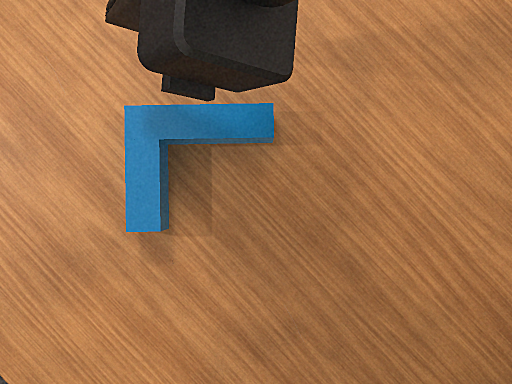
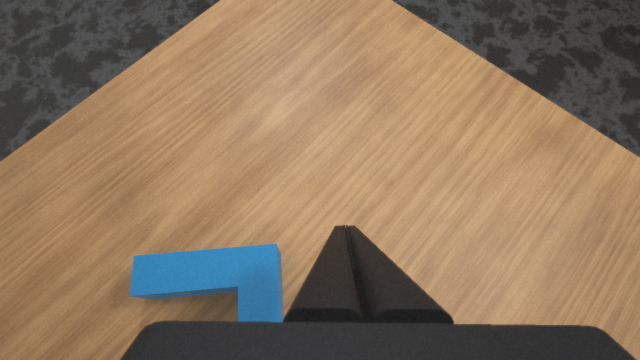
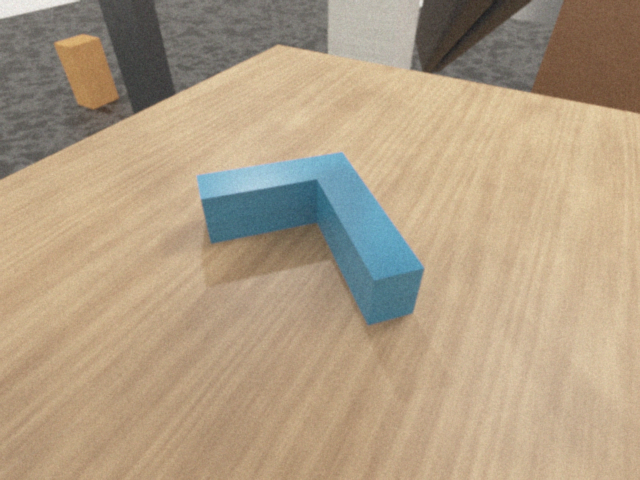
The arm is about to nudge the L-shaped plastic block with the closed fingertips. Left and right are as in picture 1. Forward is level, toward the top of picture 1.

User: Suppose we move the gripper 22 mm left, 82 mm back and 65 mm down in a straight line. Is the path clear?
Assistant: No
